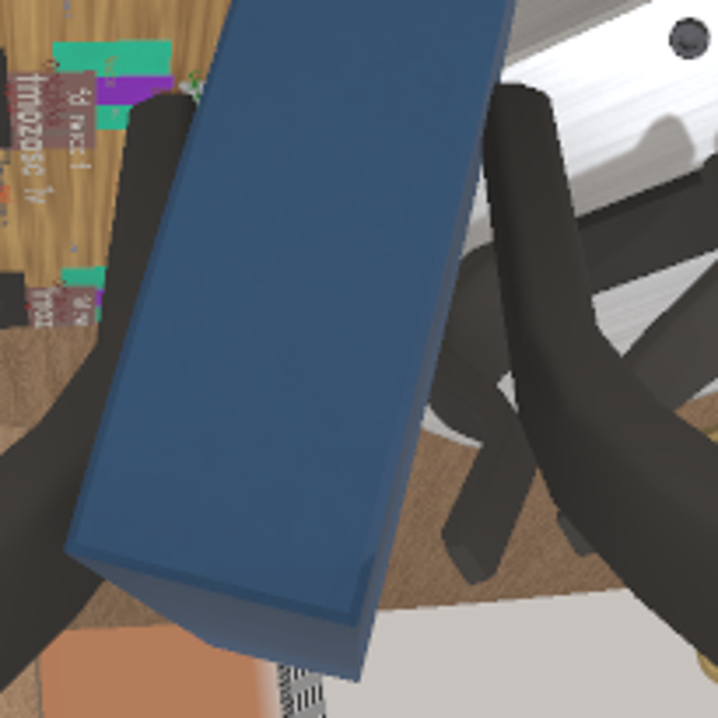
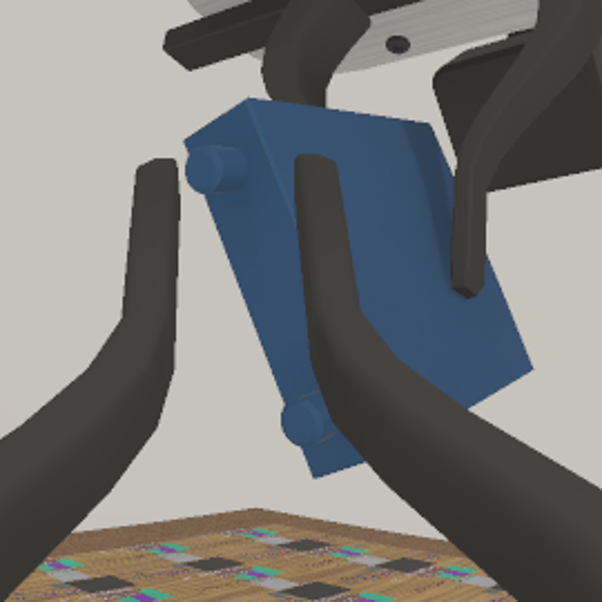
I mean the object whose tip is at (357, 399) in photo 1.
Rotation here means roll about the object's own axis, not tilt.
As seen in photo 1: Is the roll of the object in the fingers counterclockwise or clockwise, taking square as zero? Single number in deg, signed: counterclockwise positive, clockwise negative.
-16
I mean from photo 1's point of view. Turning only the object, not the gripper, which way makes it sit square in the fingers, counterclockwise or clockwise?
Counterclockwise
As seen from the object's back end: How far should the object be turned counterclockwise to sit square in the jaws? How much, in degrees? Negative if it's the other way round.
16
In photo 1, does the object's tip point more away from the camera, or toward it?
Away
